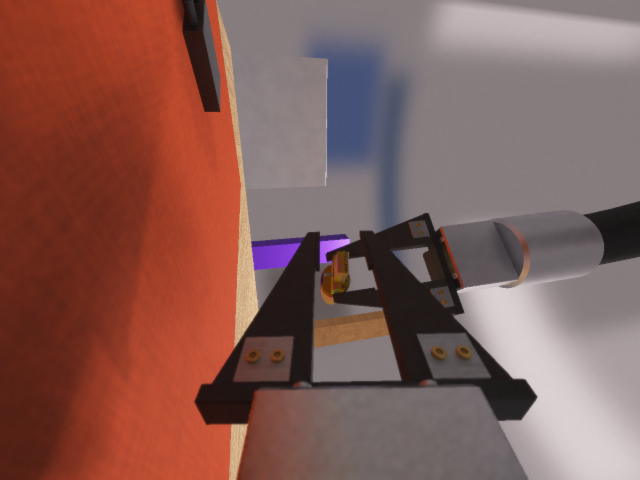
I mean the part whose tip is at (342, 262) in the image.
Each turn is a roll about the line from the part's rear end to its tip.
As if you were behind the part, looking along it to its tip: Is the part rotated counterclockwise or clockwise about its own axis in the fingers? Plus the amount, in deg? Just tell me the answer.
12° counterclockwise
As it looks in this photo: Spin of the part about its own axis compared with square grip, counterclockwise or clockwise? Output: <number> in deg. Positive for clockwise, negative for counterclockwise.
12
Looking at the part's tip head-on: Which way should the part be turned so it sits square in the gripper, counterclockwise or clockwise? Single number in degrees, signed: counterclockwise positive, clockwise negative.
12
